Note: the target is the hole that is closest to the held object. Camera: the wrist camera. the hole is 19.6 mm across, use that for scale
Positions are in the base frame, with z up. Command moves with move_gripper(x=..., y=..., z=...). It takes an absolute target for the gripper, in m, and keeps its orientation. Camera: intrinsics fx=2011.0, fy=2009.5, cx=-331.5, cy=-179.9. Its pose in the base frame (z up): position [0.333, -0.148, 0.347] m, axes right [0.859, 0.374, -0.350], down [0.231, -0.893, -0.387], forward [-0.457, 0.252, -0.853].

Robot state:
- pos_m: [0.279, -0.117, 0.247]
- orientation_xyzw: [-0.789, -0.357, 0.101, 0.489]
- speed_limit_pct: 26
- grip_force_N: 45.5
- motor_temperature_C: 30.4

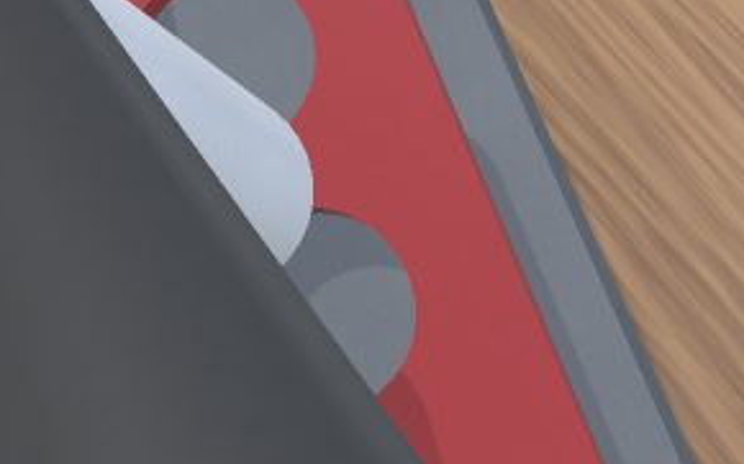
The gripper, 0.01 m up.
move_gripper(x=0.279, y=-0.117, z=0.257)
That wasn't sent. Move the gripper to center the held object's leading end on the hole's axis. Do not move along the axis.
move_gripper(x=0.285, y=-0.124, z=0.247)
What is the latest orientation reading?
[-0.789, -0.357, 0.101, 0.489]
